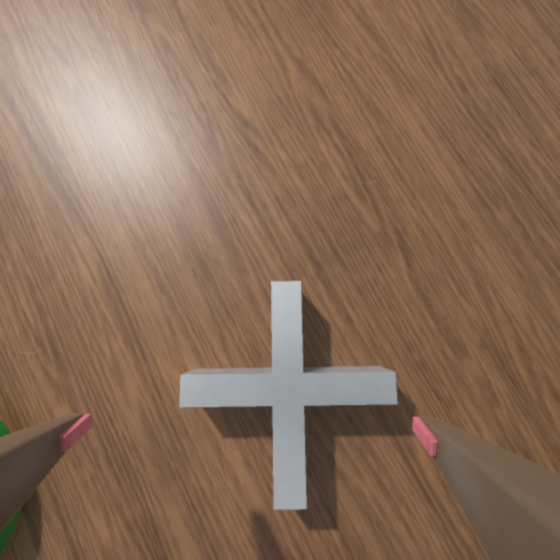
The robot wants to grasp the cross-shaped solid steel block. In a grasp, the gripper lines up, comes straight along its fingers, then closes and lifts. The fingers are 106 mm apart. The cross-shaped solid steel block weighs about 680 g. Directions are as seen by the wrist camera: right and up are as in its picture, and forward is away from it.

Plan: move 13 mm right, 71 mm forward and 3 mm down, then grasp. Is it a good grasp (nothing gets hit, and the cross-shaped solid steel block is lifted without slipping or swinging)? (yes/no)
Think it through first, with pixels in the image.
Open fingertips: [189, 369] and [383, 371]
Their height above the table: 12 mm
Way in: a finger hits the cross-shaped solid steel block at [396, 387].
Answer: no
